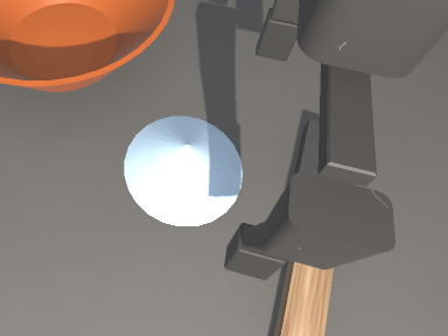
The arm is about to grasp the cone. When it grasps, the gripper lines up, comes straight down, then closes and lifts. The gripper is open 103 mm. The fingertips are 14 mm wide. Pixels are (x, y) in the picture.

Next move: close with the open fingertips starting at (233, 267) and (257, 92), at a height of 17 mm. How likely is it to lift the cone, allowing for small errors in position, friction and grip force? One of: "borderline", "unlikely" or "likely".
unlikely
